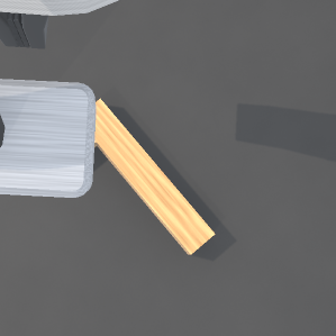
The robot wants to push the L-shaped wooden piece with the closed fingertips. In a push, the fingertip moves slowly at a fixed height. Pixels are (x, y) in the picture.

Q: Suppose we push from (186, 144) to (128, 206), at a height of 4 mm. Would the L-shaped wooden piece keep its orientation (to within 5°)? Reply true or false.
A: false
